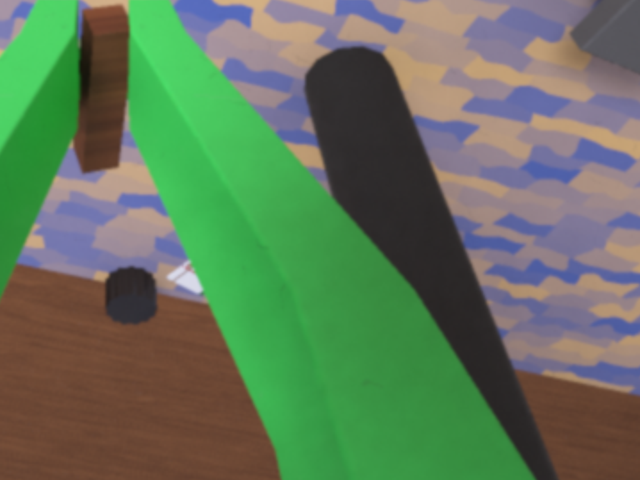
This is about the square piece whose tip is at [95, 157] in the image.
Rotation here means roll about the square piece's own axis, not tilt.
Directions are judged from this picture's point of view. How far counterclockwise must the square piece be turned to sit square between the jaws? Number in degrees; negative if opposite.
-16.2
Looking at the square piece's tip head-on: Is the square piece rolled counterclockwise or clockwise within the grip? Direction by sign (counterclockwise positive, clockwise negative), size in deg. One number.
-16.2
